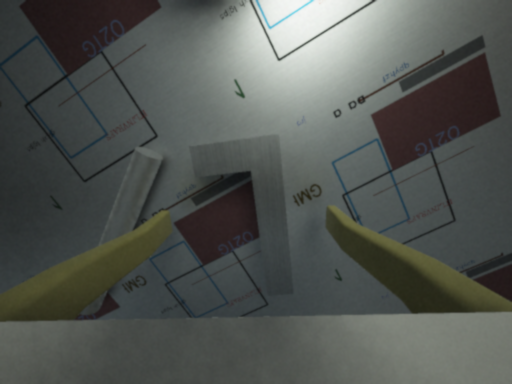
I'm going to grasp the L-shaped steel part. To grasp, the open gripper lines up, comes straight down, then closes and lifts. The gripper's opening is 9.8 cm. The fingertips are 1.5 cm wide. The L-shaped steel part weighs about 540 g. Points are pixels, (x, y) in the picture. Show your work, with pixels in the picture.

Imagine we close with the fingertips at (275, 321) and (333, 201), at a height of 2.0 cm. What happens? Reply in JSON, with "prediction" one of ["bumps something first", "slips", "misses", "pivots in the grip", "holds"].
Way in: clear.
The fingers overlap it by 1.3 cm from their tips.
They meet a corner or a slope.
That's too steep for friction to hold.
Answer: {"prediction": "slips"}
